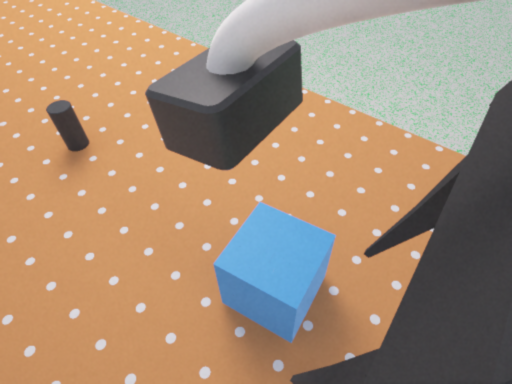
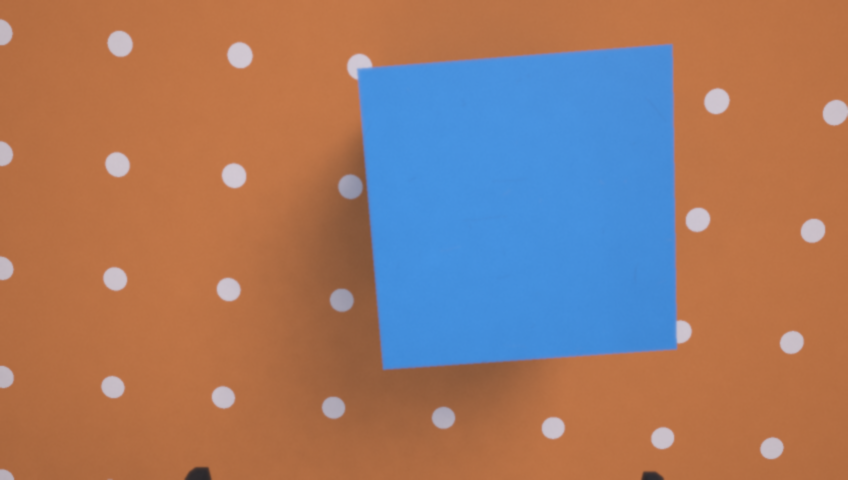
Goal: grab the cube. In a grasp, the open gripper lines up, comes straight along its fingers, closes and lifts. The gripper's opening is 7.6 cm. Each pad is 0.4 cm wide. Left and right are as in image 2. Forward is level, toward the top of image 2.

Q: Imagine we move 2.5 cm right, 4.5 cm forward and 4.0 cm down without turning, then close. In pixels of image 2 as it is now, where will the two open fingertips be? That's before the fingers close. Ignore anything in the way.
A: [373, 202] and [694, 205]

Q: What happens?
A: It's held firmly, and lifts cleanly.
